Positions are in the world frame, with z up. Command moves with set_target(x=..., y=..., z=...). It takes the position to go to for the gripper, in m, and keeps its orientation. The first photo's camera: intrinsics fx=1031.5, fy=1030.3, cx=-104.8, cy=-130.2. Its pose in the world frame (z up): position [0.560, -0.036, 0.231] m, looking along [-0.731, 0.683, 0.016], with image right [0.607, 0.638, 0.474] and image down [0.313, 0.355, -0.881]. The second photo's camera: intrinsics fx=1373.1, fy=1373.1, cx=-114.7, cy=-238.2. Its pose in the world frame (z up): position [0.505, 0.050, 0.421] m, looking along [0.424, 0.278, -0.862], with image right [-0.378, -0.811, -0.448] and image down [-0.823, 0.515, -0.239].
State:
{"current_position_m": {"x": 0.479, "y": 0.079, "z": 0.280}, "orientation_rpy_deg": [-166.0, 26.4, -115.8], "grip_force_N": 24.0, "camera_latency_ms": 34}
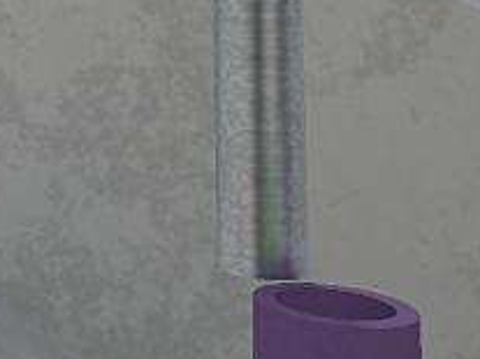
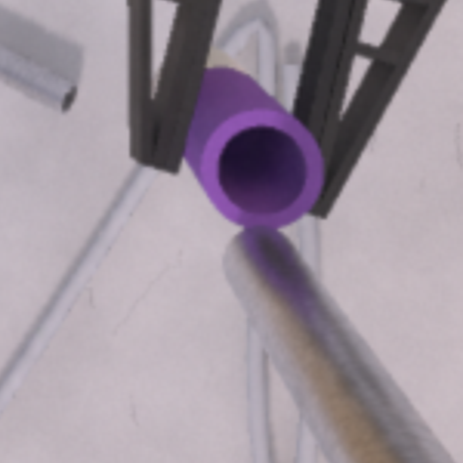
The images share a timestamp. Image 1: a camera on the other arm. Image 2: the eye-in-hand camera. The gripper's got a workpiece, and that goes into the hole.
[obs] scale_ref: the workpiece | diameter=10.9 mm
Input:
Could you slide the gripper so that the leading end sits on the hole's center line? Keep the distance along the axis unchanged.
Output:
set_target(x=0.490, y=0.072, z=0.283)
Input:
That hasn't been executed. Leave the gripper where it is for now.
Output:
set_target(x=0.479, y=0.079, z=0.280)
